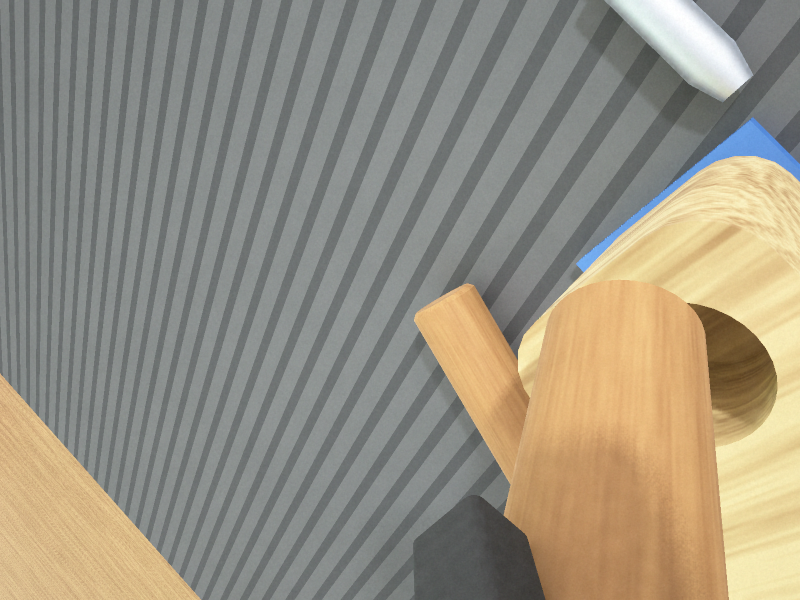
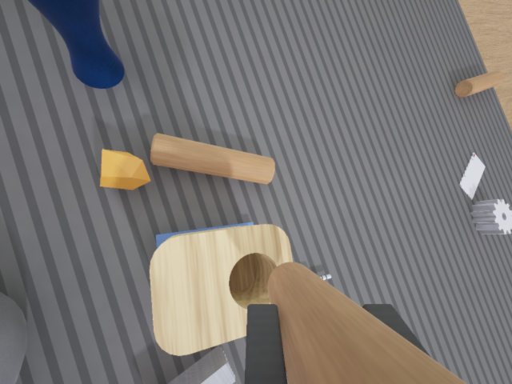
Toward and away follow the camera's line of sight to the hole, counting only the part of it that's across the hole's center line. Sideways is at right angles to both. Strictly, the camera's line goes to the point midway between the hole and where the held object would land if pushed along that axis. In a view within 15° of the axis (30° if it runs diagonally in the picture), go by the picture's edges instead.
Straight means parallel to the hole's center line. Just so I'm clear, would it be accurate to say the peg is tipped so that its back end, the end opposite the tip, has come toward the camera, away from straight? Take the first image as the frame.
No
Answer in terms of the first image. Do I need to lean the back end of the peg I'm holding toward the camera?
Yes.
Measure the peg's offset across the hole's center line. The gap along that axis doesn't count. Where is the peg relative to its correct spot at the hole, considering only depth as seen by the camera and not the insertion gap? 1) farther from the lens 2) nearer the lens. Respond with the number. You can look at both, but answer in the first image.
2
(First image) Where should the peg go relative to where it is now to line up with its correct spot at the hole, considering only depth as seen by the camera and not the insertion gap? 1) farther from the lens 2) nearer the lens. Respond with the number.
1
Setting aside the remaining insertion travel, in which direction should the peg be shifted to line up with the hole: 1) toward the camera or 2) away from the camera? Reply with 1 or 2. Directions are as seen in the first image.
2
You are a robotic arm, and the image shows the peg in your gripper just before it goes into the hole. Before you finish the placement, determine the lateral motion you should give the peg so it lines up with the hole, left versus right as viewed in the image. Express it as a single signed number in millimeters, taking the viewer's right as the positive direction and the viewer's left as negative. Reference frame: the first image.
+9.2 mm
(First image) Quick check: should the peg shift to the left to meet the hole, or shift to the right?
It should shift to the right.
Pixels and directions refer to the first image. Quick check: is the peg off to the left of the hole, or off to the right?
It's off to the left.
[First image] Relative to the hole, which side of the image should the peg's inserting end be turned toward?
Right
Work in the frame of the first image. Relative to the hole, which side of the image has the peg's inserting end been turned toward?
Left
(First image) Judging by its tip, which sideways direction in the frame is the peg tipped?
Left
